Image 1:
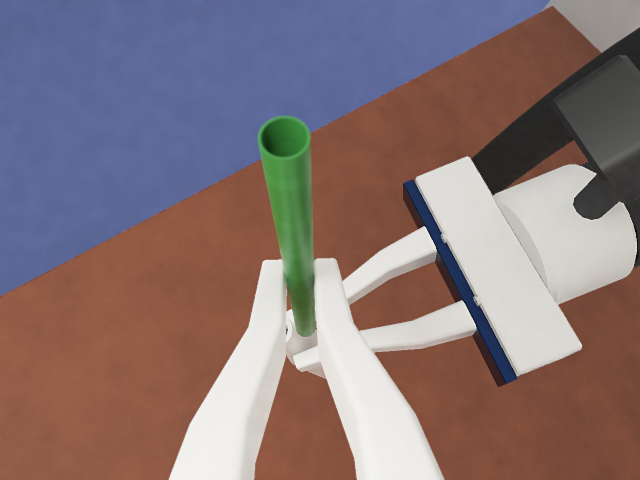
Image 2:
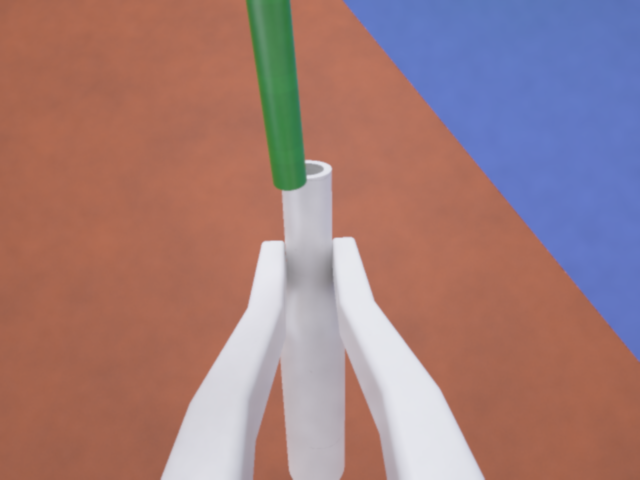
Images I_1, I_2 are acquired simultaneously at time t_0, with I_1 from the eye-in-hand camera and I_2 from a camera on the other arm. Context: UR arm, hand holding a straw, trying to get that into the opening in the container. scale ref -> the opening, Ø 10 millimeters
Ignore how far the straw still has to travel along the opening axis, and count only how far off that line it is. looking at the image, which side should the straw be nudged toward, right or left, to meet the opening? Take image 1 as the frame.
left

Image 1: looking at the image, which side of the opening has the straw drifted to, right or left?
right
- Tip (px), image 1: (305, 327)
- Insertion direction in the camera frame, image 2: [0.02, 0.88, 0.48]
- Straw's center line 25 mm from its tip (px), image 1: (304, 312)
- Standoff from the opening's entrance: 1.8 mm
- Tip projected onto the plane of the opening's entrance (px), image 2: (290, 187)

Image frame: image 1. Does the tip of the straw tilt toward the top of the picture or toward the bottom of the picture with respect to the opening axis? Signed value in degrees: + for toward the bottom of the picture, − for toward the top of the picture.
+2

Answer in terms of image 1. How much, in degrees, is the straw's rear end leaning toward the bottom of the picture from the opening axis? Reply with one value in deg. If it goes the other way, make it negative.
-2
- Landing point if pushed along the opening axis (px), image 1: (306, 327)
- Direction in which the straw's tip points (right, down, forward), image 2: [0.06, 0.75, 0.66]
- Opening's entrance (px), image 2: (306, 169)
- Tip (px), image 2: (290, 180)

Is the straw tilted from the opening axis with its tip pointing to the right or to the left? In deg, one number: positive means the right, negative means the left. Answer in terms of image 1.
-13

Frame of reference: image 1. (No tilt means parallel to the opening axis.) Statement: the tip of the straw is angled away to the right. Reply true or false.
false
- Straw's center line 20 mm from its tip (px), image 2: (280, 106)
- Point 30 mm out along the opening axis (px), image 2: (302, 53)
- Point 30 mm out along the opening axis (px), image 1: (252, 316)
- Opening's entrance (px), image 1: (276, 330)

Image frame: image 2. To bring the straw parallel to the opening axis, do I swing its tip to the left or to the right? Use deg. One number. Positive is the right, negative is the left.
-3

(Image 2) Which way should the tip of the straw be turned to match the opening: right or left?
Left
